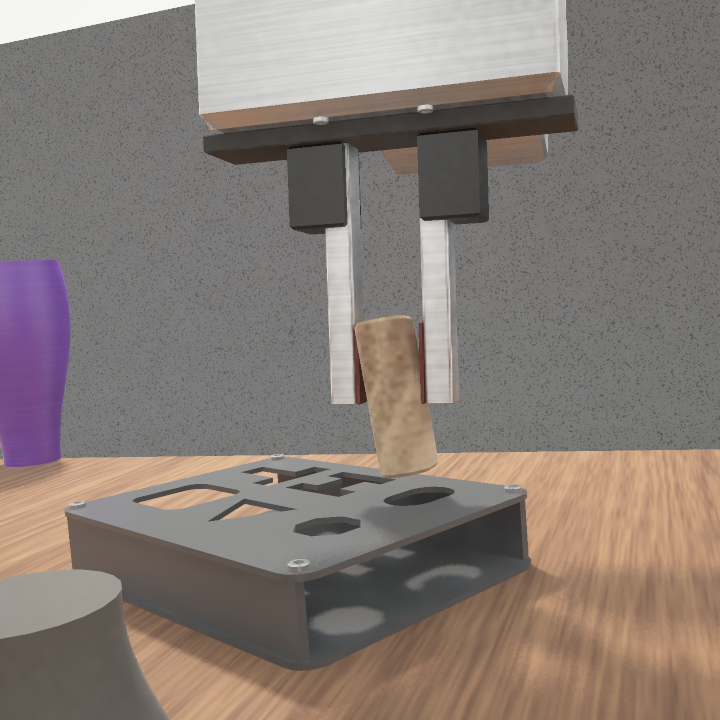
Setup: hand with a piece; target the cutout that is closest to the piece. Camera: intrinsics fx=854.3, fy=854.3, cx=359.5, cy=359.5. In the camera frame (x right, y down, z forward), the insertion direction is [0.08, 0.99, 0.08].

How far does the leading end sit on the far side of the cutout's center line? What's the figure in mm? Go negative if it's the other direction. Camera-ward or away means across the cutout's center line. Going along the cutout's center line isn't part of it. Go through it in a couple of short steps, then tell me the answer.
Leading end at (410, 471), cutout at (419, 495)
Gap along the axis ≈ 9.2 mm
Pushed straight in, it lands at (412, 498)
Its miss has a component of 2.4 px nearer to the camera
Scale that way ≈ 0.73 px/mm
Offset = 2.4 / 0.73 = 3.3 mm
=> -3.3
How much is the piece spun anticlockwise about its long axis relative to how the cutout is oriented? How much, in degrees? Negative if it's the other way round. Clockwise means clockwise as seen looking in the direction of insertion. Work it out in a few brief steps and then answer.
Across its leading end, its midline runs from (389, 474) to (432, 468)
Matched to the cutout, that would run from (394, 472) to (427, 470)
So it's rolled about 29° anticlockwise
=> 29
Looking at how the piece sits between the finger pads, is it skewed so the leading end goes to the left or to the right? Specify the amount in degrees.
Right, 9°
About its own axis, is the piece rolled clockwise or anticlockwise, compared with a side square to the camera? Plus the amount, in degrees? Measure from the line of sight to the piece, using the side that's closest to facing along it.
Clockwise, 16°
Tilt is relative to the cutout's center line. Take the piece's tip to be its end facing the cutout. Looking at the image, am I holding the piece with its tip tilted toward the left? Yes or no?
No
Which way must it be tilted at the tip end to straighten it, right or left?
left
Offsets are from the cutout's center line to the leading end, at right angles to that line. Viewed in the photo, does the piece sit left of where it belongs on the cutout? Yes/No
Yes
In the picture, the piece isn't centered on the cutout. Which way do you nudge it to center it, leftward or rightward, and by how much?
Rightward, 2.3 mm
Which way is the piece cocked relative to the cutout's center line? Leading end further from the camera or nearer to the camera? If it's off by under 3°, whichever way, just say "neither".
Nearer
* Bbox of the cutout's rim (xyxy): [383, 486, 454, 505]
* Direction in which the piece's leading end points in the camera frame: [0.18, 0.98, -0.03]
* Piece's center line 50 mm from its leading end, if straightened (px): (399, 319)
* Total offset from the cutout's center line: 4.1 mm
